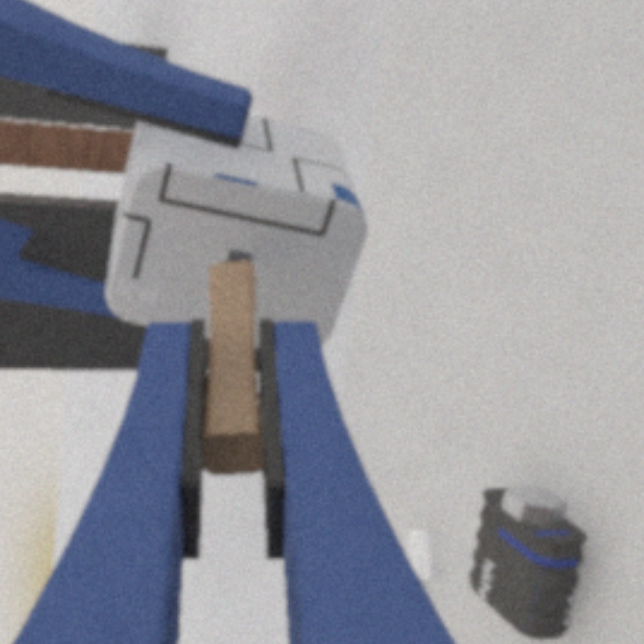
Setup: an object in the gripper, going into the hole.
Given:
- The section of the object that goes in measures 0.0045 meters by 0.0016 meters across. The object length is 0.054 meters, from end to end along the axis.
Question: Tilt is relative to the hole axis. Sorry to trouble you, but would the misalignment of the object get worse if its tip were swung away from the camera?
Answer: Yes
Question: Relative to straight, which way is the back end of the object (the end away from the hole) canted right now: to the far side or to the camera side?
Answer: Camera side
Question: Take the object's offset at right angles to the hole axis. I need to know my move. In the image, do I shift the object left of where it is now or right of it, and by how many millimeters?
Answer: Right of it, 2 mm
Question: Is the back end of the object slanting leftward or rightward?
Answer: It slants leftward.
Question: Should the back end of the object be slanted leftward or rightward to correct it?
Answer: It should be slanted rightward.
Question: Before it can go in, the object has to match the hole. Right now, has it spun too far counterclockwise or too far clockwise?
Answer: counterclockwise
